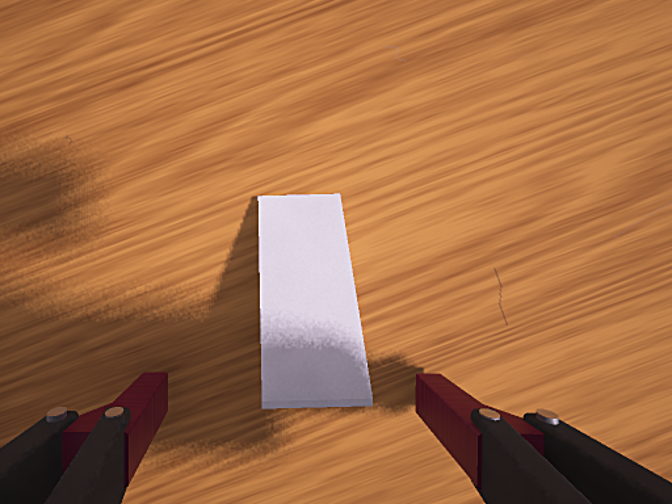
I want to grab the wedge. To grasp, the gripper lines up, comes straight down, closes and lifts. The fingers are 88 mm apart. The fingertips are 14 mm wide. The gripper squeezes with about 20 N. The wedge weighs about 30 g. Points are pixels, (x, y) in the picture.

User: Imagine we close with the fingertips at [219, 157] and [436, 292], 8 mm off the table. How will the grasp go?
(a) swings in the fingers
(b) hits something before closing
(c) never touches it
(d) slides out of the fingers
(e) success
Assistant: d
